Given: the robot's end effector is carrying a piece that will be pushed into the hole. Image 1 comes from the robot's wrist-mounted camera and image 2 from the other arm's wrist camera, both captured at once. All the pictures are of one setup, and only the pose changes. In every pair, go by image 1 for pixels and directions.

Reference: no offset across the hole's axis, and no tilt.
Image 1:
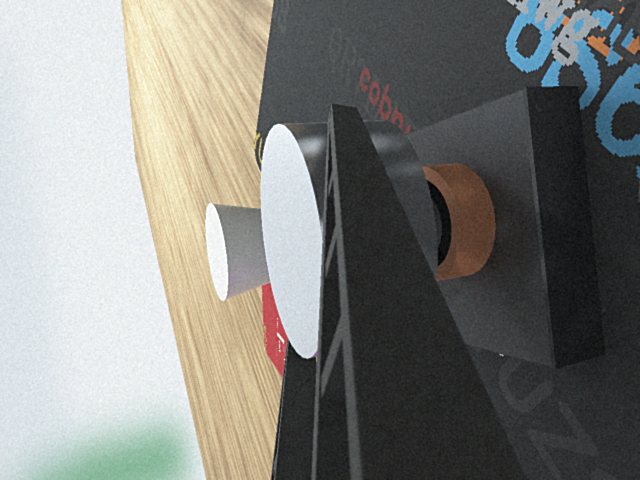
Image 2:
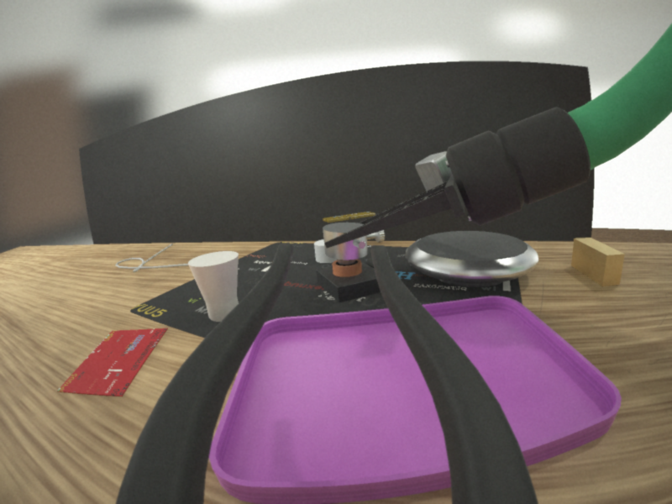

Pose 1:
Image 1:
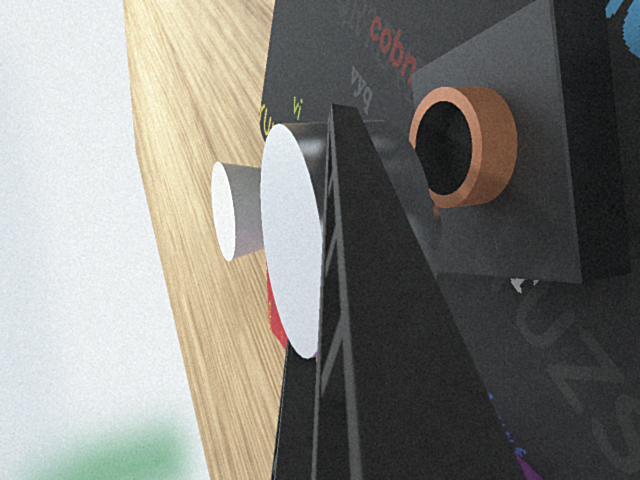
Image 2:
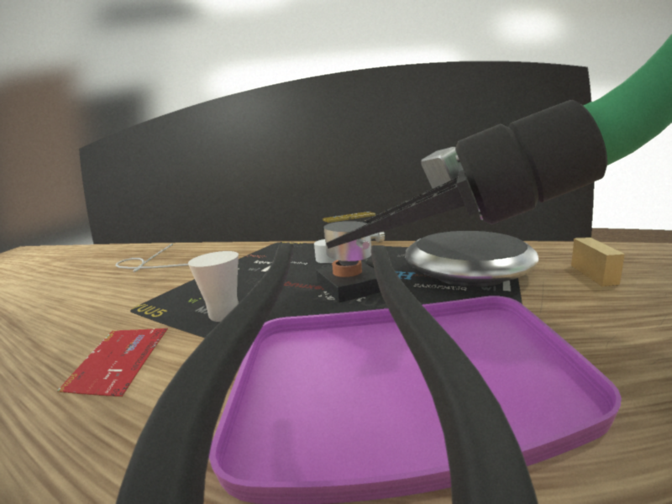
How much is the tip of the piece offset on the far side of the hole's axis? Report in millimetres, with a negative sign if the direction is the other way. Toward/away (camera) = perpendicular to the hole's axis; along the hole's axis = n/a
+3.4

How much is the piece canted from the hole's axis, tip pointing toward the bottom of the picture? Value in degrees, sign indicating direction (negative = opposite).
0

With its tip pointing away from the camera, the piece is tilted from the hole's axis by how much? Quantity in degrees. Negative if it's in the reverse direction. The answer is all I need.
0
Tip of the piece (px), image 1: [421, 224]
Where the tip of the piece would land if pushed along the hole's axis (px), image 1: [437, 222]

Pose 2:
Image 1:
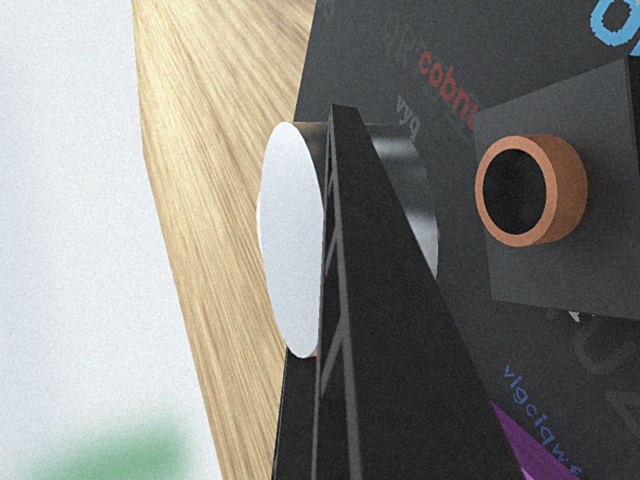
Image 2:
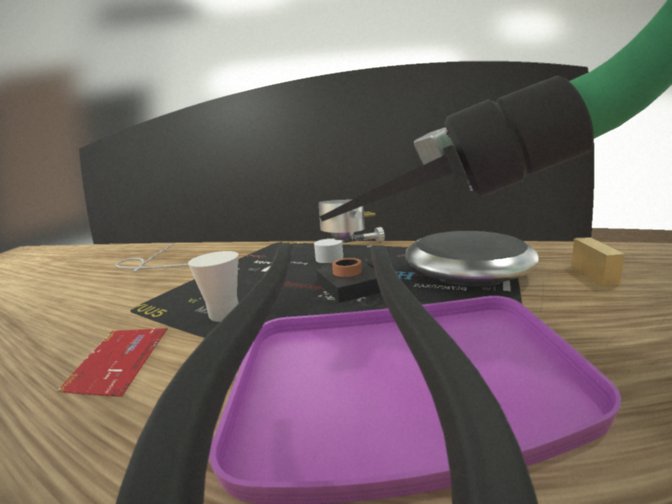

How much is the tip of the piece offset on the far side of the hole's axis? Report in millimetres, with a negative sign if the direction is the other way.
+4.4

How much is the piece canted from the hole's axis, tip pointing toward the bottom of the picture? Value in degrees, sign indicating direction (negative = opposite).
+3

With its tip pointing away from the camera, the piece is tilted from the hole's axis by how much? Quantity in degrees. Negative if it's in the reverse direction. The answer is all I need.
+2
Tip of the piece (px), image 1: [419, 229]
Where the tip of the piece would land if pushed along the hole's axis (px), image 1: [501, 218]

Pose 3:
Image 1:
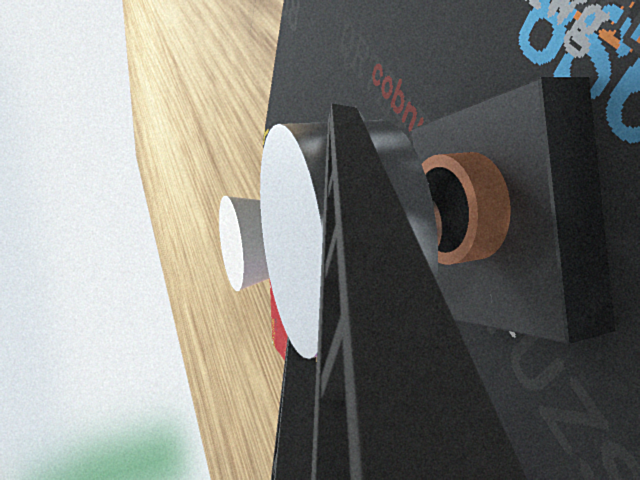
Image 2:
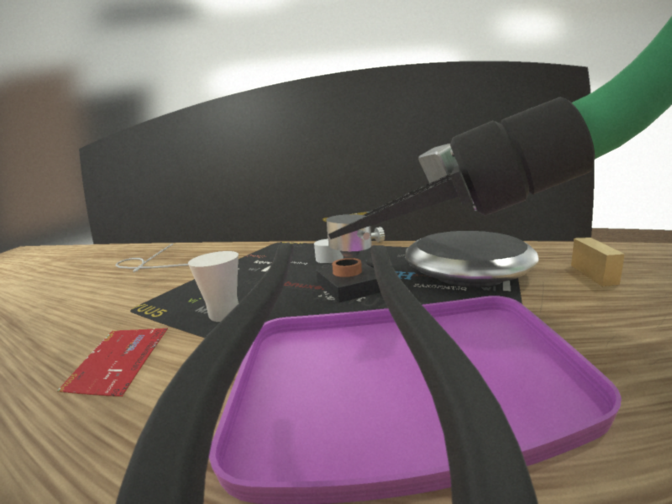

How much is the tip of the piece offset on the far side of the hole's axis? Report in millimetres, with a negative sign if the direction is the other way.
-2.8

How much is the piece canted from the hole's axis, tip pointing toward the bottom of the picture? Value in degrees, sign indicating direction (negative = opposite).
0

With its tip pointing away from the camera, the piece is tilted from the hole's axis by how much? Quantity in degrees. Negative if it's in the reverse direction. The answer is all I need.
0
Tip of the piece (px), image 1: [421, 223]
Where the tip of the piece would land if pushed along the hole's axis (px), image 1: [449, 220]

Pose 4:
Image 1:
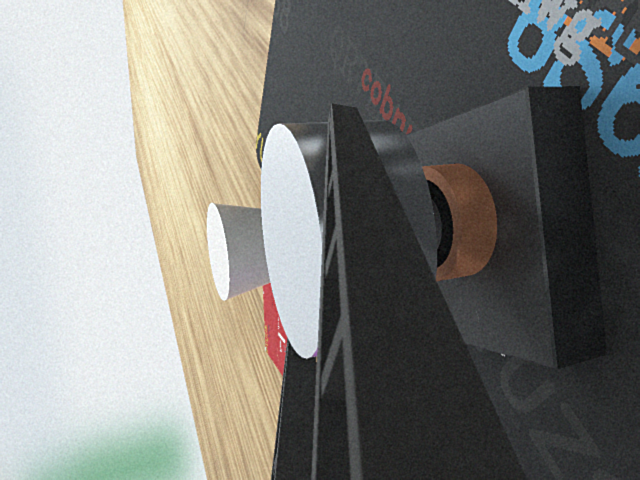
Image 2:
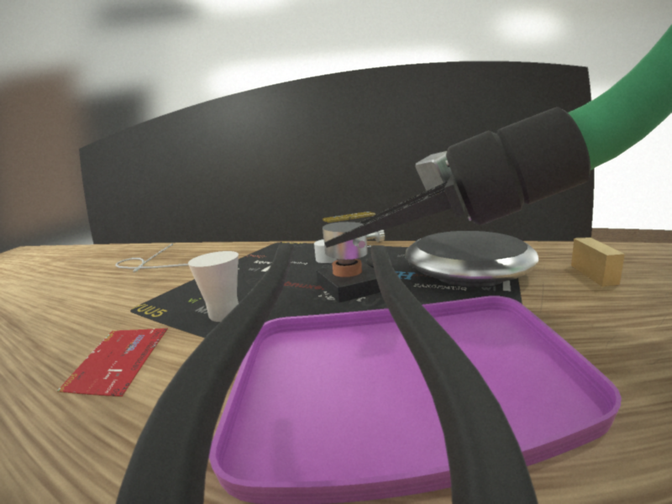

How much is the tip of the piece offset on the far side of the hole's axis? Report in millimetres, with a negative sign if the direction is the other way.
0.0

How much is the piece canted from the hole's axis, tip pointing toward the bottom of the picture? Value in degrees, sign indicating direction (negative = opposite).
0

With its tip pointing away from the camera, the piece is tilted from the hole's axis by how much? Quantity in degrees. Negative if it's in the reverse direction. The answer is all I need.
0
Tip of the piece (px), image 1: [422, 224]
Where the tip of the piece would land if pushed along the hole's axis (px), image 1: [424, 224]

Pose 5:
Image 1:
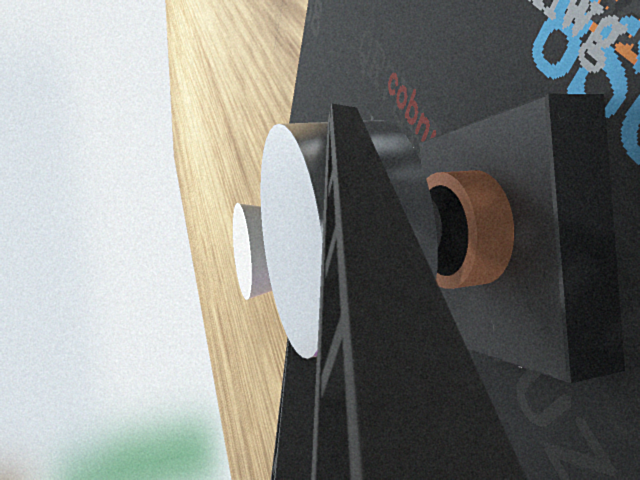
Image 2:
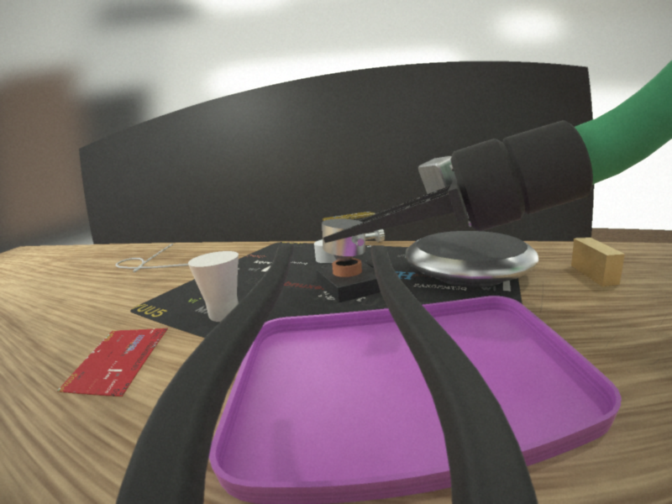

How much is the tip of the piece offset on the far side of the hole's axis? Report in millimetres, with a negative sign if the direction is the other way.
+1.9

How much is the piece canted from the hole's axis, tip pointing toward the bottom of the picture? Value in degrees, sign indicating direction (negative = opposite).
-2

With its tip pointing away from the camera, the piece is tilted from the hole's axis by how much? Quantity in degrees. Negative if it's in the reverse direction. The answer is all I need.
+4
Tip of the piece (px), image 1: [421, 224]
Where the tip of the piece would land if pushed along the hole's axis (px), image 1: [435, 223]
